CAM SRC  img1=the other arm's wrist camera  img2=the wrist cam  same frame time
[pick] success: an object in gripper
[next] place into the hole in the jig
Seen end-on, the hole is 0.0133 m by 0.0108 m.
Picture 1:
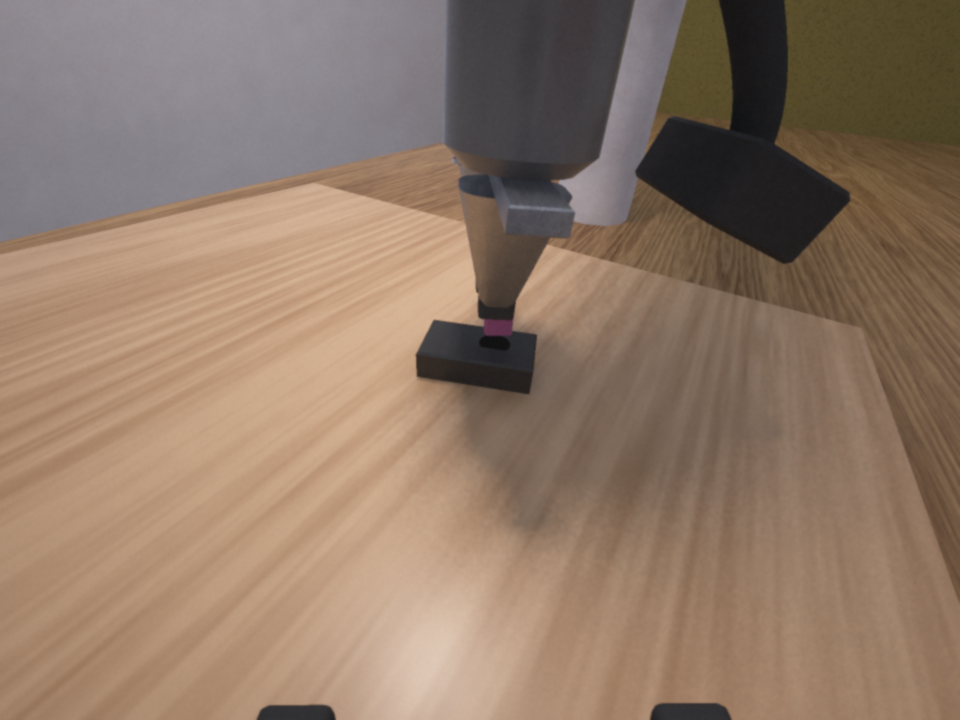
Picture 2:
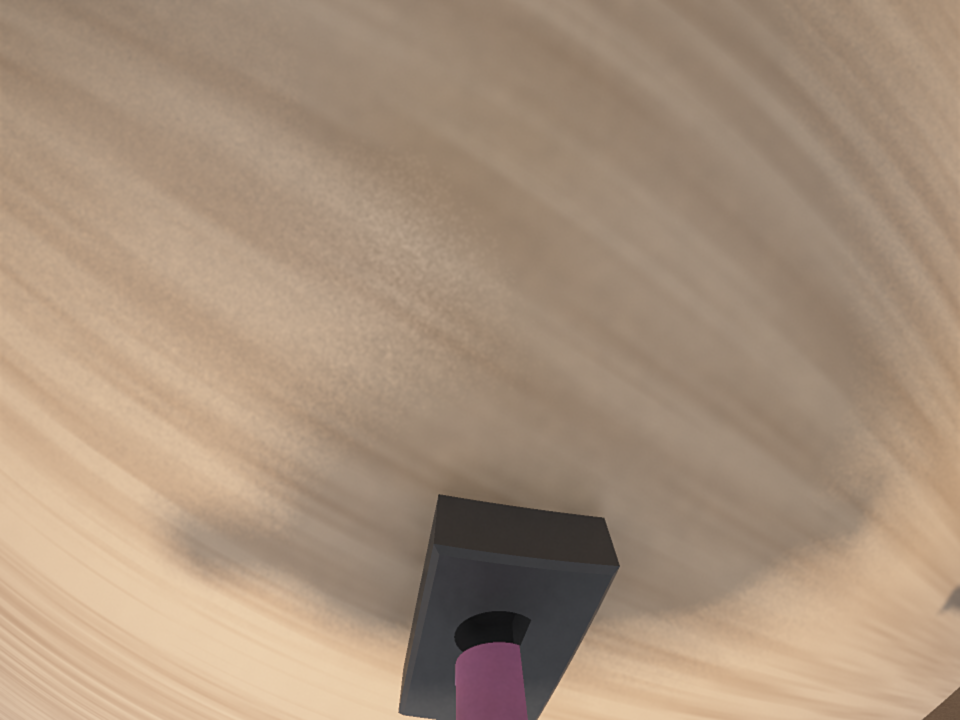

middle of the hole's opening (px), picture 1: (494, 343)
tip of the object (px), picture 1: (497, 330)
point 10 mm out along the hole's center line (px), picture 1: (496, 323)
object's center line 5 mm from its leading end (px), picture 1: (498, 320)
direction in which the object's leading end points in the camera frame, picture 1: [-0.03, 0.79, 0.61]
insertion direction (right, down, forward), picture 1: [-0.06, 0.81, 0.59]
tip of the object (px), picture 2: (495, 664)
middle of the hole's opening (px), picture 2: (497, 637)
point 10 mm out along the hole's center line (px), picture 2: (499, 689)
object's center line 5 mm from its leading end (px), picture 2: (497, 692)
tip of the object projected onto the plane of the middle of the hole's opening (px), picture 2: (494, 634)
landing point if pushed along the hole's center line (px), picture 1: (496, 342)
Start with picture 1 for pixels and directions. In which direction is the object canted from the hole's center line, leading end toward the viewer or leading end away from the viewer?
away
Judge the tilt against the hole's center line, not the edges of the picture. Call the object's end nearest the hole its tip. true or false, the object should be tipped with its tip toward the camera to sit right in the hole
true
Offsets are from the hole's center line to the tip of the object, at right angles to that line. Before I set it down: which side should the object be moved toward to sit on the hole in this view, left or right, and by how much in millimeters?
Left, 1 millimeter
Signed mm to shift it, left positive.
1 mm
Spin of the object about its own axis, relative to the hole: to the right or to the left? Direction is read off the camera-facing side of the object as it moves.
right
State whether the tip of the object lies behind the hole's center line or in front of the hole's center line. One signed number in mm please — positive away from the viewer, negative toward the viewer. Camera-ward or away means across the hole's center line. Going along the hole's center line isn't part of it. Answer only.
1
